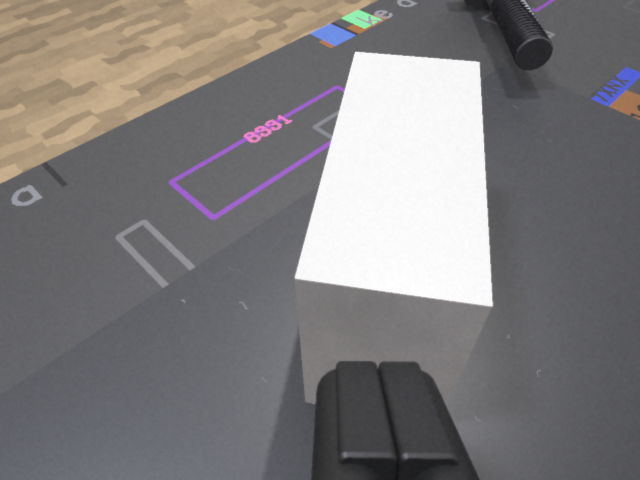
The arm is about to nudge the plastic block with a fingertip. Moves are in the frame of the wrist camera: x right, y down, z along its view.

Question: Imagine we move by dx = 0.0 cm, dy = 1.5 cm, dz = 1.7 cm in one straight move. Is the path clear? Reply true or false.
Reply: true

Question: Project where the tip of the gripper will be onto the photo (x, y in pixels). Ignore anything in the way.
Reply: (369, 446)
